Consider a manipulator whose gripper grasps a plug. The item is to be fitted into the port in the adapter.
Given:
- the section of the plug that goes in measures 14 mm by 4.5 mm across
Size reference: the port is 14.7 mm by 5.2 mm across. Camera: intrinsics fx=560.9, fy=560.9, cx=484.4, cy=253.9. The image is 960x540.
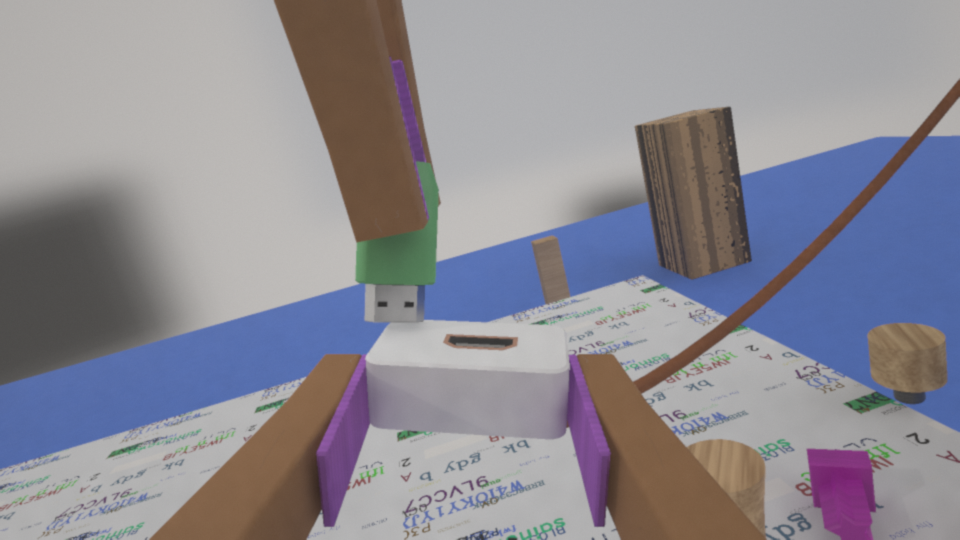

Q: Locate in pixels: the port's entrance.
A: (480, 342)
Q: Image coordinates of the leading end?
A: (394, 321)
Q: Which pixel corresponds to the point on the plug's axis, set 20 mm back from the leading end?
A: (397, 237)
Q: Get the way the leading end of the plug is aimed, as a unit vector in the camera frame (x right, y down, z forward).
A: [-0.03, 1.00, 0.00]
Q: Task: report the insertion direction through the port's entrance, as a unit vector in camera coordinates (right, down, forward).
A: [0.00, 0.96, 0.27]
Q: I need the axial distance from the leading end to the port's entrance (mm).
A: 2.0 mm
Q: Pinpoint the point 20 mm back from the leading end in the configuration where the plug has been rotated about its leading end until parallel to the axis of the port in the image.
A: (390, 240)
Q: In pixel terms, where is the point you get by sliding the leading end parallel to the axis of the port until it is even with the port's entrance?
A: (394, 329)
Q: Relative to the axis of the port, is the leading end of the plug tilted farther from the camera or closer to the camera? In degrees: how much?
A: Closer, 16°
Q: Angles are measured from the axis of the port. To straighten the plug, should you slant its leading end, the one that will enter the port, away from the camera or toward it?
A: away
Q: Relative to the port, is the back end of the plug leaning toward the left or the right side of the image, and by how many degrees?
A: Toward the right side, 3 degrees
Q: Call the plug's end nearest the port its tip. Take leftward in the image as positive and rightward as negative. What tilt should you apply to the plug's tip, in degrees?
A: -3°
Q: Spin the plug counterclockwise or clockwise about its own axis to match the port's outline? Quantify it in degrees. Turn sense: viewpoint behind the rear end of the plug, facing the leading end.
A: Clockwise, 19°
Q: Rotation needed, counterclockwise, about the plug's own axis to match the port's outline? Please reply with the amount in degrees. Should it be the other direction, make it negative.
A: -19
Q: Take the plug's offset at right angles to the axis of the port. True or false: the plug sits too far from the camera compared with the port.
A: True
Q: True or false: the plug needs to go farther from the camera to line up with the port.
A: False
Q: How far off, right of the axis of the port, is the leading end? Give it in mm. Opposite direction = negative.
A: -19.7
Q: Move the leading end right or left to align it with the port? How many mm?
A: Right, 19.7 mm
